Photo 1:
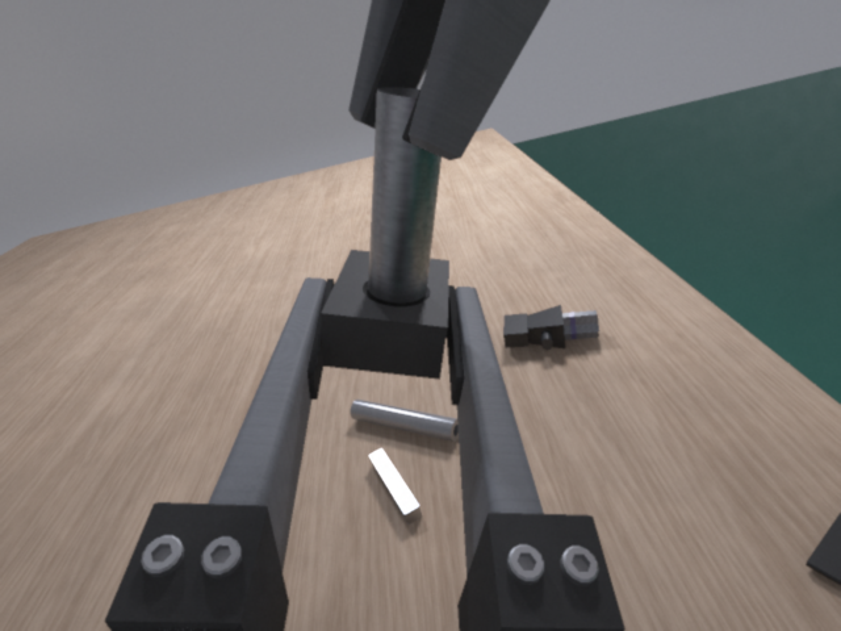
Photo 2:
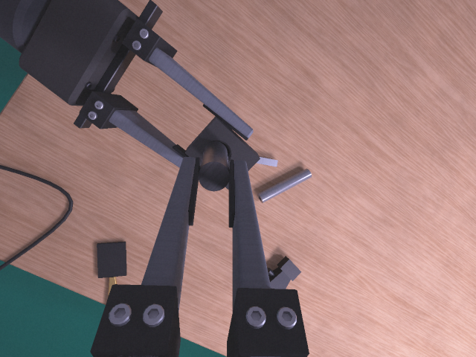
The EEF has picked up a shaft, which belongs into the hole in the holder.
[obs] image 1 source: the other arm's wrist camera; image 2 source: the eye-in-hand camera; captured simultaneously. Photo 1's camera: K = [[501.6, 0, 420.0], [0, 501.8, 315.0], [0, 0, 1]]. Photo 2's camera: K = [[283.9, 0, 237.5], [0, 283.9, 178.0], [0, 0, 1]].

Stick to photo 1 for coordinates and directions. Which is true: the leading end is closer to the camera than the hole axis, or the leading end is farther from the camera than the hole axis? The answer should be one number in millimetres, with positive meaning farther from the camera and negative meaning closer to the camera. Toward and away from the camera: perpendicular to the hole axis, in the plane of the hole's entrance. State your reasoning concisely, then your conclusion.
Photo 1: leading end at [397, 288], hole at [396, 289]
Photo 2: leading end at [215, 153], hole at [217, 153]
Let g be the gap along the axis, d the offset away from photo 1's camera, and s the offset to the right in photo 1
s ≈ 0.2 mm
In photo 1 it looks 0.4 mm out along the axis: 0.88 g + 0.47 d = 0.4
In photo 2 it looks -1.4 mm across the axis (right is positive): 0.8 d - 0.6 s = -1.4
Solving: g = 1.3 mm, d = -1.6 mm
So: -1.6
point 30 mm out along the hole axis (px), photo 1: [405, 179]
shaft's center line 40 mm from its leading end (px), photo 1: [409, 132]
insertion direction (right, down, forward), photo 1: [-0.09, 0.86, 0.51]
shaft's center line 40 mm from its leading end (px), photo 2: [214, 171]
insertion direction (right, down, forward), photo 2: [-0.06, -0.33, 0.94]
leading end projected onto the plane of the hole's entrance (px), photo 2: [215, 152]
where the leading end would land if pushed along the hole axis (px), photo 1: [397, 292]
